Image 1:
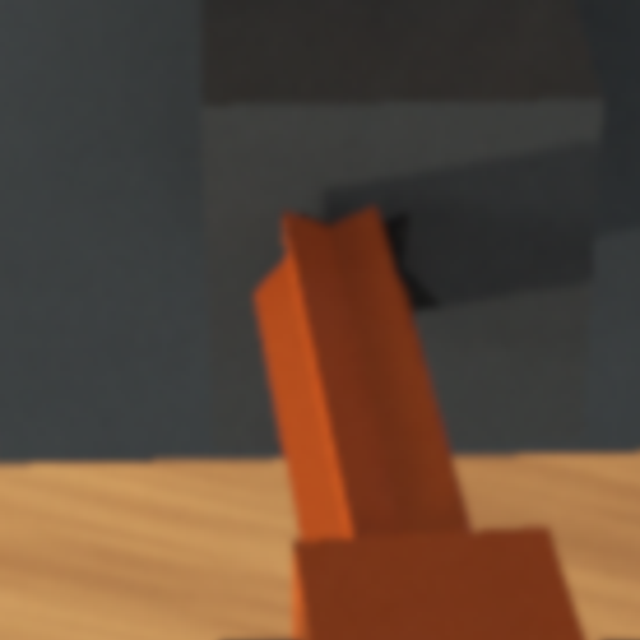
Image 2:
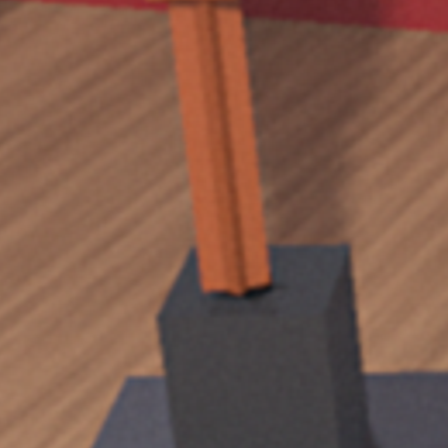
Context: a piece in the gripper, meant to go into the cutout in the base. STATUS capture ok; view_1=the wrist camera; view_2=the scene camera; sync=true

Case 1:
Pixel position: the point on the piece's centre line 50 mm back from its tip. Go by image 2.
(207, 40)
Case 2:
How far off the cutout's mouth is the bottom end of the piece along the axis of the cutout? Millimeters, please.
2.3 mm
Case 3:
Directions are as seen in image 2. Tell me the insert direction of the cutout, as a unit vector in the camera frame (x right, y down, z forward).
[0.05, 0.87, 0.49]
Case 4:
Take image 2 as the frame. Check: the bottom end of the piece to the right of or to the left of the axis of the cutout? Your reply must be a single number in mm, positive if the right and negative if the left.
-3.0
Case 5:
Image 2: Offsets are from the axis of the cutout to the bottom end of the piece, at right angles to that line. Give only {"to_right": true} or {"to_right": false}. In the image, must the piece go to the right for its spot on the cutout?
{"to_right": true}
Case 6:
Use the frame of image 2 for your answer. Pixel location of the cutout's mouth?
(251, 287)
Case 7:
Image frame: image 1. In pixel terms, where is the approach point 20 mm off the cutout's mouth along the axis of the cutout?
(363, 387)
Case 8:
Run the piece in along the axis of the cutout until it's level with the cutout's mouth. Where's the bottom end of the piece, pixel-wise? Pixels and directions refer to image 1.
(328, 256)
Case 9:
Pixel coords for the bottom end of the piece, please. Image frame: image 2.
(235, 282)
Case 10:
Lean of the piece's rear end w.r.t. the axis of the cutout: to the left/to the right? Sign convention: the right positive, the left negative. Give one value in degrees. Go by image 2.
0.8
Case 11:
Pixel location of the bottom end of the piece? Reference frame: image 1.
(329, 267)
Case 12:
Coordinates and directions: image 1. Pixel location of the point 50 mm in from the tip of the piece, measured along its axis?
(399, 560)
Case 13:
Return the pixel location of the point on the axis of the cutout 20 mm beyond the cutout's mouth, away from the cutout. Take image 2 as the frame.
(239, 196)
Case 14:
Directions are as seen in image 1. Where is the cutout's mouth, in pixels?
(354, 281)
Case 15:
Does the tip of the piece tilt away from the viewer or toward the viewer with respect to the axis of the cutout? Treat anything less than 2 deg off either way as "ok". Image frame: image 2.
Toward
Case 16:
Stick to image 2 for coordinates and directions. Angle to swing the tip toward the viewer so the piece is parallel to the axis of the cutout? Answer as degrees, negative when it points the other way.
-4.0
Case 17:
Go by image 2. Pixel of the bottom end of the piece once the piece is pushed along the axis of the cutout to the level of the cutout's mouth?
(236, 293)
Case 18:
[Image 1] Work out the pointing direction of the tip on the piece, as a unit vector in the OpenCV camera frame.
[-0.11, -0.60, 0.79]
